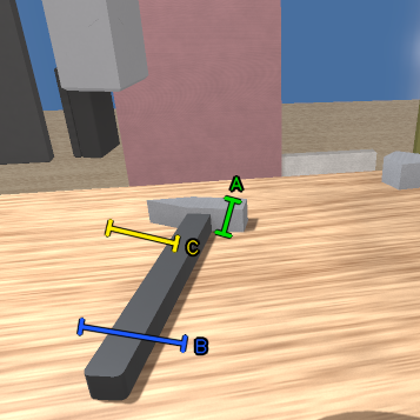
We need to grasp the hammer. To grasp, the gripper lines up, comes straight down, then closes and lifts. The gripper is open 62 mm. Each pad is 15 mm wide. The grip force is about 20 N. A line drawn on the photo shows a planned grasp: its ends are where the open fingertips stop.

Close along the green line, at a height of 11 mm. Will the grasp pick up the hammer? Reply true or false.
true
